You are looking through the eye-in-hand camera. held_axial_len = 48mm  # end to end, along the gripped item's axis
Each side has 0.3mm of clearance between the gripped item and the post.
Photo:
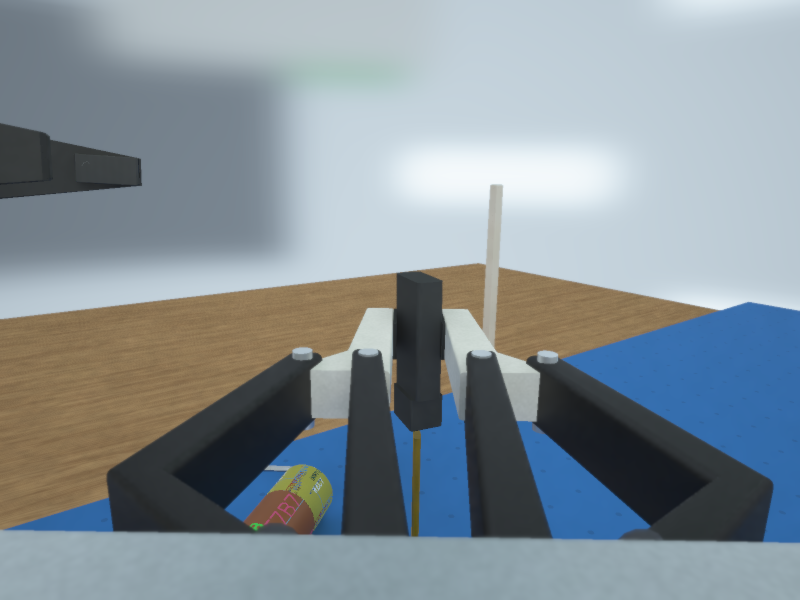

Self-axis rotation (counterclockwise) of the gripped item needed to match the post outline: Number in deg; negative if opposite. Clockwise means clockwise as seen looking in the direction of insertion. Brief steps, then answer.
Across its leading end, its midline runs from [401, 422] to [432, 416]
Matched to the post, that would run from [400, 419] to [434, 419]
So it's rolled about 22° counterclockwise
Answer: -22

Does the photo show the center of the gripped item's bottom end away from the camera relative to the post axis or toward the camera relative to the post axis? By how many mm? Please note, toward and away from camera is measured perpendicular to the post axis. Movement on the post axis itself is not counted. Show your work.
Leading end at [417, 419], post at [417, 434]
Gap along the axis ≈ 9.8 mm
Pushed straight on, it lands at [416, 446]
Its miss has a component of 11.5 px toward the camera
Scale that way ≈ 1.46 px/mm
Offset = 11.5 / 1.46 = 7.9 mm
Answer: Toward, 7.9 mm

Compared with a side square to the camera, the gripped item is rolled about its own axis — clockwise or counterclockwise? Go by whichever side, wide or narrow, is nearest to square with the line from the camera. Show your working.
Across its leading end, its midline runs from [401, 422] to [432, 416]
Square to the camera, that would run from [400, 418] to [434, 419]
So it's rolled about 24° counterclockwise
Answer: Counterclockwise

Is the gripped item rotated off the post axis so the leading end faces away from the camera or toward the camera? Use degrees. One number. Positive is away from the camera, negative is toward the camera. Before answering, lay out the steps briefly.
Leading end at [417, 419]
30 mm back along its center line: [418, 332]
If it were straight, that would be at [419, 332]
The difference has a component of 0.0 px toward the camera
At about 0.92 px/mm, that's 0.0 / 0.92 = 0.0 mm
Its rear end leans asin(0.0 / 30) = 0° that way
Answer: 0

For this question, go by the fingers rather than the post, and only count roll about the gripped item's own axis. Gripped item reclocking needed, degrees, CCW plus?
-22°

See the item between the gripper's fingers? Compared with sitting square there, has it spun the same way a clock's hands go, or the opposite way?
It has spun the opposite way to a clock's hands, by 22°.

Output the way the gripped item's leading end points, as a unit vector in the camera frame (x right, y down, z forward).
[0.00, 0.97, 0.22]
